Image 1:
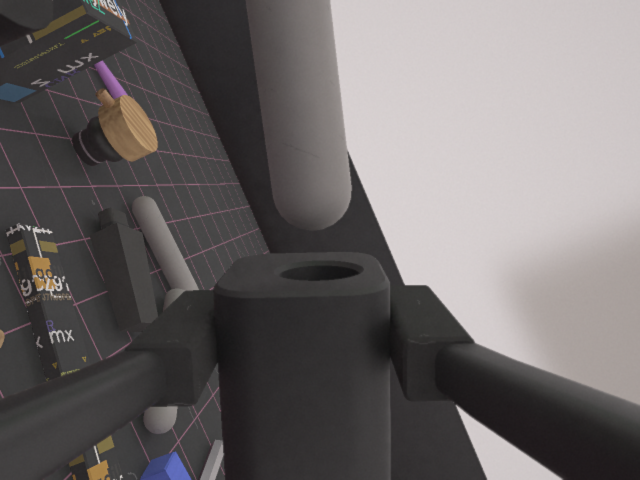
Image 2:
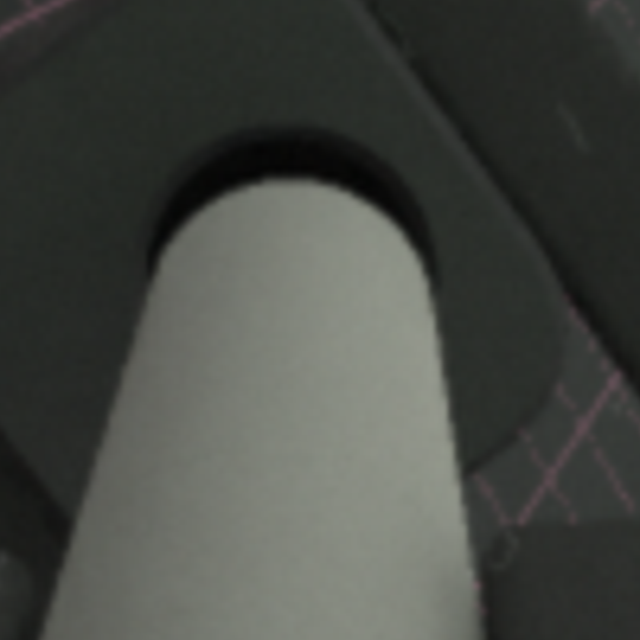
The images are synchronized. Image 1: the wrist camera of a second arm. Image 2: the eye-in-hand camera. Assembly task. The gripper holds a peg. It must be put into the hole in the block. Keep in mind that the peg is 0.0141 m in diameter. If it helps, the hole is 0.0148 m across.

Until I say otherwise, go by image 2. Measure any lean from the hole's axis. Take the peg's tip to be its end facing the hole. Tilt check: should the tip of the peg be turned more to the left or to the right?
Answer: left

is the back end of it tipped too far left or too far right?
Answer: left

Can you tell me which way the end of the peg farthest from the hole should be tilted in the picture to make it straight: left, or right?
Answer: Right

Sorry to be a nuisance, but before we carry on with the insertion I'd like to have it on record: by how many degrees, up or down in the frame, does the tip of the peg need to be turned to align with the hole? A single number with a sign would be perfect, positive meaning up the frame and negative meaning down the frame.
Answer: -3°

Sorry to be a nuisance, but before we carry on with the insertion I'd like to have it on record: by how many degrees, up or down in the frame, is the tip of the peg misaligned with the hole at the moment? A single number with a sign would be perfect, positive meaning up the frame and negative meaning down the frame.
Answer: +3°

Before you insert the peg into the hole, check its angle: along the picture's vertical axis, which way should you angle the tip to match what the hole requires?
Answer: Down
